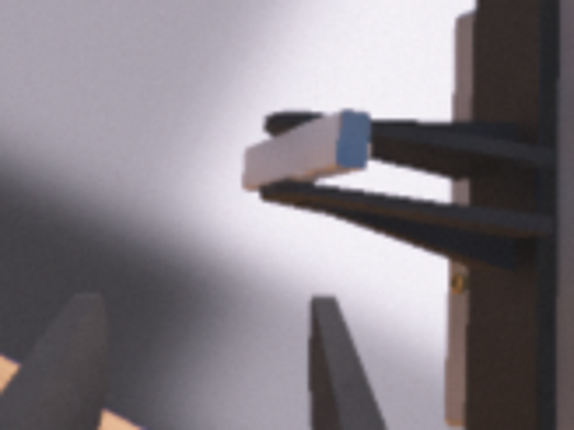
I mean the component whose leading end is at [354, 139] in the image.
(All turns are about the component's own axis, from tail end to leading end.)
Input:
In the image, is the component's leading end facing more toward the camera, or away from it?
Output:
toward
